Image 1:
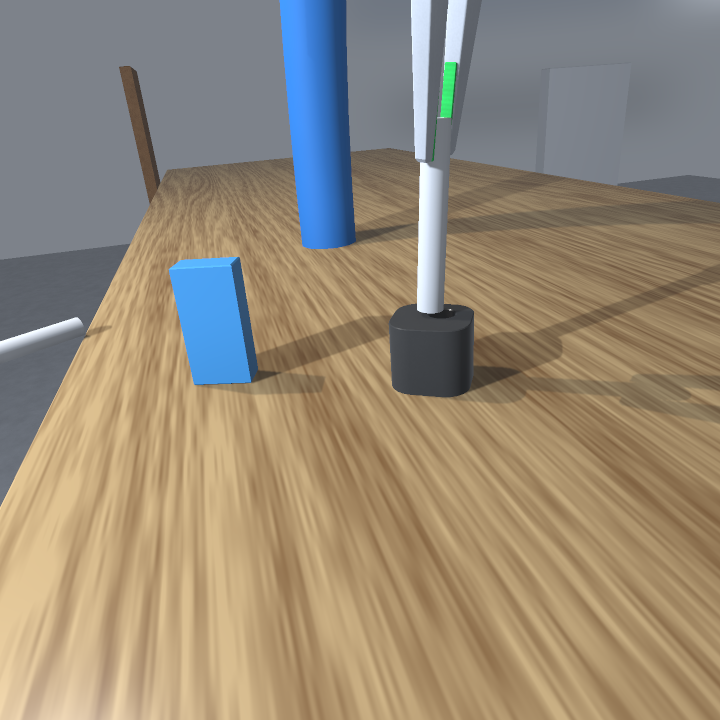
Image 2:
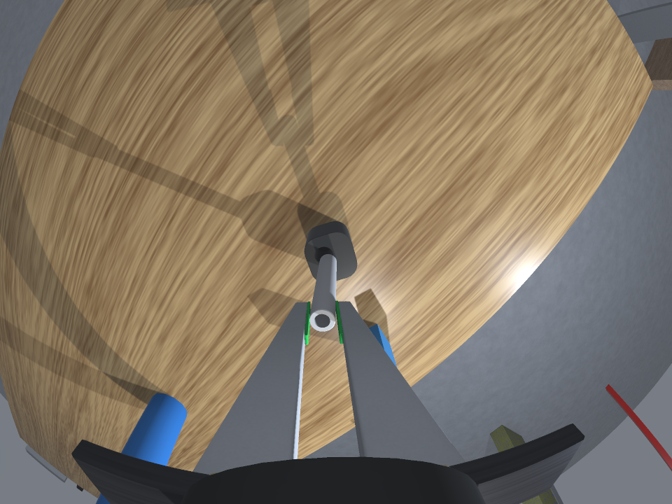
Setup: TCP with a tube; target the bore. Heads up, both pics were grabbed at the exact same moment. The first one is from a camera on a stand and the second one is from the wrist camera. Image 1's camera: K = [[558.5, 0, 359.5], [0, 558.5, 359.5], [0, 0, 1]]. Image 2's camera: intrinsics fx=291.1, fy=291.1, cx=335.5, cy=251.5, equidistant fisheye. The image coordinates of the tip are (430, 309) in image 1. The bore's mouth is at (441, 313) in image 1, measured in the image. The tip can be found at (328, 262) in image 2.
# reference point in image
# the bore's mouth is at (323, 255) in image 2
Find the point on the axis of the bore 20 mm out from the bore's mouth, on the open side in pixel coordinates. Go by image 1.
(441, 271)
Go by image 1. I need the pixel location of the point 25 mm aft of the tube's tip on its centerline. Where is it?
(431, 255)
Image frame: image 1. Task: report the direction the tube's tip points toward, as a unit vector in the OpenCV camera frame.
[0.02, 0.91, 0.41]
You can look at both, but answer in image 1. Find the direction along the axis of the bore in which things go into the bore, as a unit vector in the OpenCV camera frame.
[0.07, 0.91, 0.42]
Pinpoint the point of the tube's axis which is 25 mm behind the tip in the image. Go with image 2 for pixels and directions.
(326, 275)
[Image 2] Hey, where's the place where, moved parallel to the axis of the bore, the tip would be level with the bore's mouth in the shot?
(328, 260)
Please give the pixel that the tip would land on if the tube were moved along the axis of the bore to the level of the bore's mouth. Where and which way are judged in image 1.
(430, 314)
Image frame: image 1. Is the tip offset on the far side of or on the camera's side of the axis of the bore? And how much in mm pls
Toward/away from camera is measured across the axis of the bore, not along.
Camera's side, 0.8 mm
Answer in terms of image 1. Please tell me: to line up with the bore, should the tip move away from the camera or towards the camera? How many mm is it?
Away, 0.8 mm
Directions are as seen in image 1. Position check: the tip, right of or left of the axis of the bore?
Left
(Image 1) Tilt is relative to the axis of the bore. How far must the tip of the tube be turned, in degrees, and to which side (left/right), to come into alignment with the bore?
3 degrees, right
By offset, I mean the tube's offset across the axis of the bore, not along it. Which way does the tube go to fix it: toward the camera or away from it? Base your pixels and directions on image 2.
Toward the camera, 4.4 mm.
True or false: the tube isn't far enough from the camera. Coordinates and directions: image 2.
False
